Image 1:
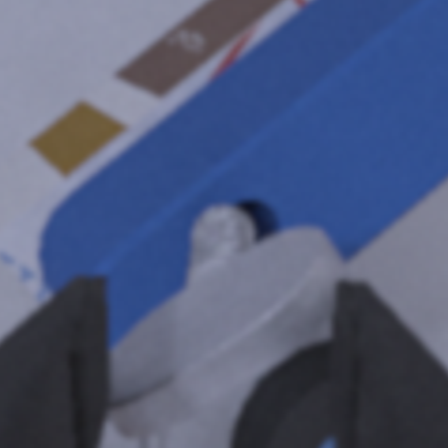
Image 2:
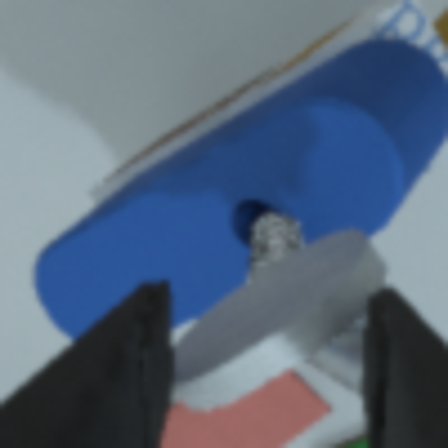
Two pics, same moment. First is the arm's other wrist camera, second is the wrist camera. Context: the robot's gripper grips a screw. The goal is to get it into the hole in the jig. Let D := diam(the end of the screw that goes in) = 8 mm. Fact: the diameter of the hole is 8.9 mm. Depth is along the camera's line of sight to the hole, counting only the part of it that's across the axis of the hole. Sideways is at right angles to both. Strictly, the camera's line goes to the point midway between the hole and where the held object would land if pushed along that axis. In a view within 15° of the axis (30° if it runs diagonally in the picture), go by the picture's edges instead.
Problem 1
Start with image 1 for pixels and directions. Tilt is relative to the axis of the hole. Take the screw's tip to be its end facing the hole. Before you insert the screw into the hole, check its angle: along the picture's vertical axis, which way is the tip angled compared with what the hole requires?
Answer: Up
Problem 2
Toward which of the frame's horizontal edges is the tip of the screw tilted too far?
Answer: Toward the top edge
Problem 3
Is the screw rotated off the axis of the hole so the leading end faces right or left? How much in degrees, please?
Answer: Right, 21°
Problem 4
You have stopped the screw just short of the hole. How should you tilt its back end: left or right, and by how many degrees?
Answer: Right, 21°
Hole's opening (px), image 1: (248, 232)
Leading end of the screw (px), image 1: (223, 232)
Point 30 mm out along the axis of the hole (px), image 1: (343, 295)
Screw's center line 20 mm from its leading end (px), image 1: (219, 295)
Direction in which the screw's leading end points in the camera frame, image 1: [-0.01, -0.43, 0.90]
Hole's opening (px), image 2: (257, 225)
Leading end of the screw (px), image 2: (278, 237)
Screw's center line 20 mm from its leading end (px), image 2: (274, 289)
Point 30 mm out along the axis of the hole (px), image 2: (167, 321)
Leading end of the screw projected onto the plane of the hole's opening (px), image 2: (281, 233)
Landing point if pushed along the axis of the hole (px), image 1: (220, 230)
